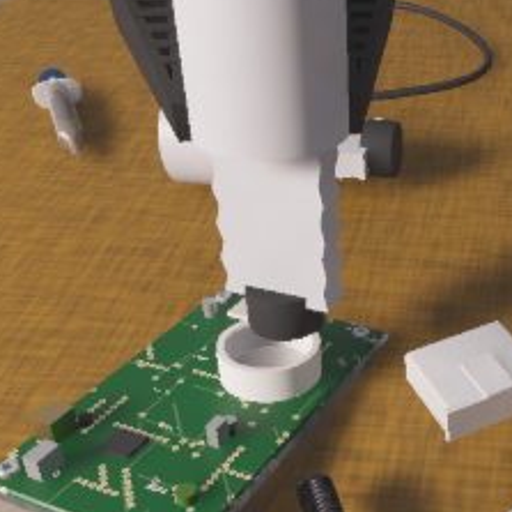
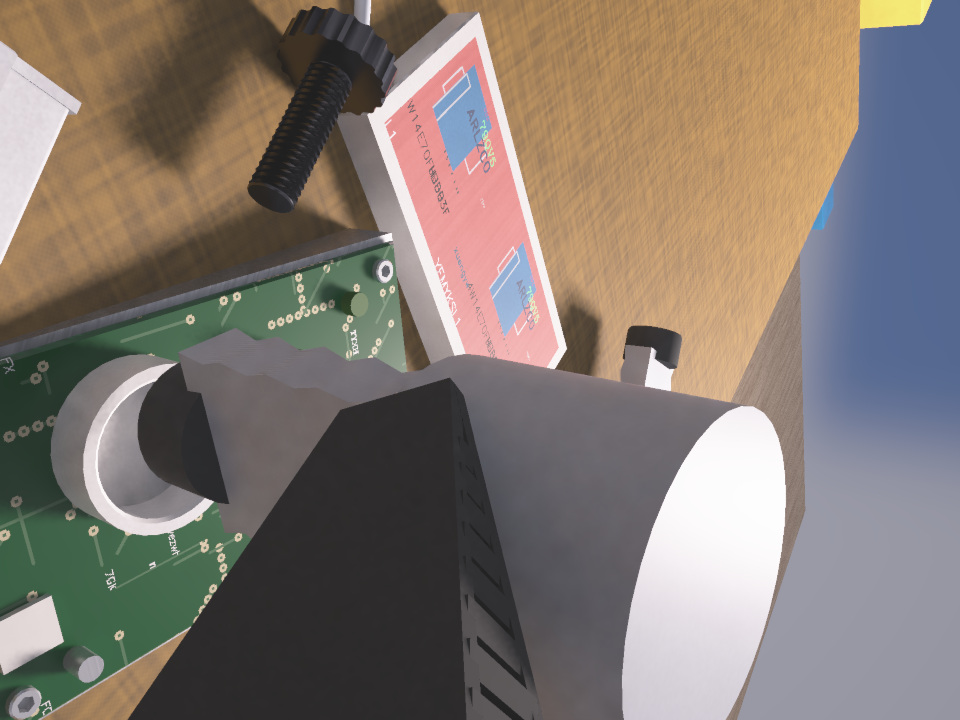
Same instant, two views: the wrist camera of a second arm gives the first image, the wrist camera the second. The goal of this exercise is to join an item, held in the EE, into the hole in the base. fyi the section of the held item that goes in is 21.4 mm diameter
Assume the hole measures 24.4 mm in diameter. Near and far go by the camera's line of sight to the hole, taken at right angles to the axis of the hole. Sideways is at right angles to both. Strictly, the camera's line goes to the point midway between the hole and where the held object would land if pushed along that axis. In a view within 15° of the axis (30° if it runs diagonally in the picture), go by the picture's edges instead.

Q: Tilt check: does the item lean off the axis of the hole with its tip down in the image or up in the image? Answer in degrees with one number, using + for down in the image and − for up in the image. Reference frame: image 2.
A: 0

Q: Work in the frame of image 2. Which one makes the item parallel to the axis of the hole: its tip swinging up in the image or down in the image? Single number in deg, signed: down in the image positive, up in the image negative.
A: 0

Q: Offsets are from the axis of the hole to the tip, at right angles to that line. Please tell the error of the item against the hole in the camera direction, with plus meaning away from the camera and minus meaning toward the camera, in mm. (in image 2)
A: -4.1 mm

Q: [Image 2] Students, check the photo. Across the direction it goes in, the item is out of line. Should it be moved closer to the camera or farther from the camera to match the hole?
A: Farther

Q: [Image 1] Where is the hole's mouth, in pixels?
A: [268, 342]

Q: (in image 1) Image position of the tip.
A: [287, 321]

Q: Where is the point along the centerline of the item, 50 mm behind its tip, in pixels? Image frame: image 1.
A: [272, 148]

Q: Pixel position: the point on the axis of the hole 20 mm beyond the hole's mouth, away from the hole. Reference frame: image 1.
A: [262, 281]

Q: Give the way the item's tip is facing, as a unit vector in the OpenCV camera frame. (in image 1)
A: [-0.02, 0.82, 0.58]

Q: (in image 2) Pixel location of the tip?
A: [194, 420]

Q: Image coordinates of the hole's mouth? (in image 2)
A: [167, 449]

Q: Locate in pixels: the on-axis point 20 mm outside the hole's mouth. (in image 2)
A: [240, 476]

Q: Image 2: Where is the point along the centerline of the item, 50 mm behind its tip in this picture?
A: [425, 495]

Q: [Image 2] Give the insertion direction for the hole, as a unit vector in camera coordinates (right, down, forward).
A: [-0.78, -0.15, 0.60]

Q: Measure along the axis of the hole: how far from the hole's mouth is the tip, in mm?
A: 9.4 mm

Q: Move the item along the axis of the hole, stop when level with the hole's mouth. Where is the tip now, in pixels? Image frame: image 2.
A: [161, 409]

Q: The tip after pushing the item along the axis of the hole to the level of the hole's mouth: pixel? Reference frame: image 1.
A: [289, 349]
